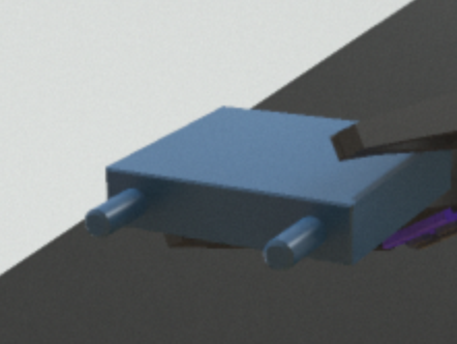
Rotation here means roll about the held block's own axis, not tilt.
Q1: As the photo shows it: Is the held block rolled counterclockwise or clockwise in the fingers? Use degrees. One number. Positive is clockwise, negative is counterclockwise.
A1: +31.7
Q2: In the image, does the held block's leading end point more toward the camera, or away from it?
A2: Toward
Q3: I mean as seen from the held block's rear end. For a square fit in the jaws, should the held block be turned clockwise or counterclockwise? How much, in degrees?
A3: 31.7° clockwise
